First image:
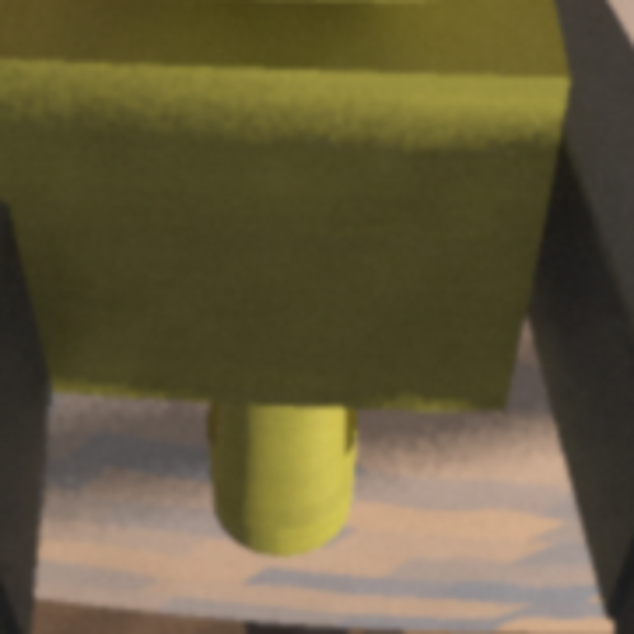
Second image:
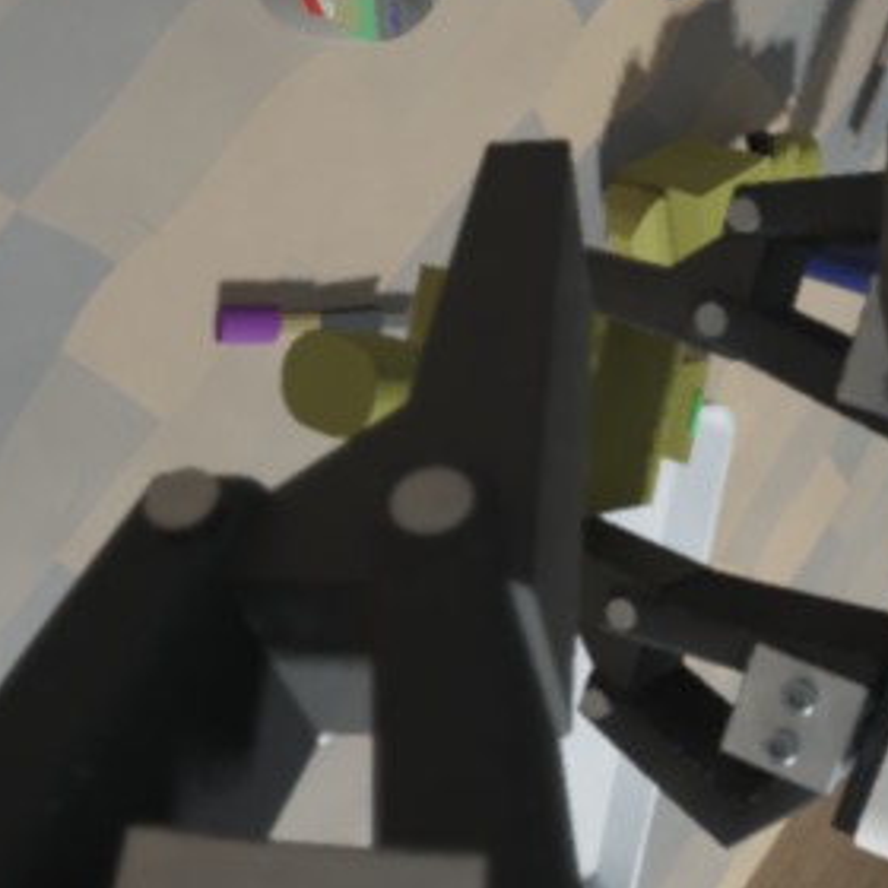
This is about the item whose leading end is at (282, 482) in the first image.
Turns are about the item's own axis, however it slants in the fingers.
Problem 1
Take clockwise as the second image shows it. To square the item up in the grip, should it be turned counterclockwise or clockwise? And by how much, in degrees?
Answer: clockwise, 6.3°

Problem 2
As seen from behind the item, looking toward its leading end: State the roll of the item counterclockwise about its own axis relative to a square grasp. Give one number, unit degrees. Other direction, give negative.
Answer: -6.3

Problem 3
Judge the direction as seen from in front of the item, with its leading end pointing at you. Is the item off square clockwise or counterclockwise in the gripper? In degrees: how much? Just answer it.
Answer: counterclockwise, 6.3°
